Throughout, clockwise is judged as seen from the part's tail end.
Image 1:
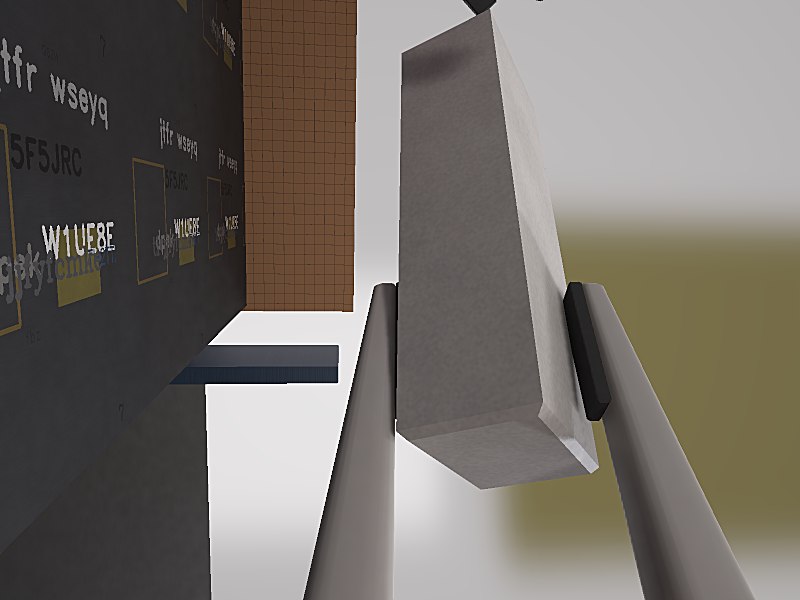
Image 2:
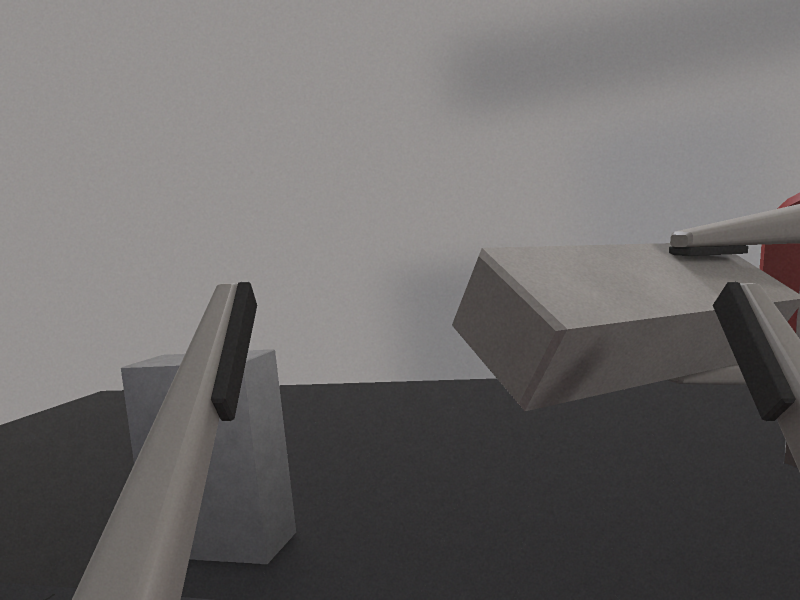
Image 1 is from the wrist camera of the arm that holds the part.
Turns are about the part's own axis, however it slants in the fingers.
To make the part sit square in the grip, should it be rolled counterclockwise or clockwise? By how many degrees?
clockwise, 29 degrees
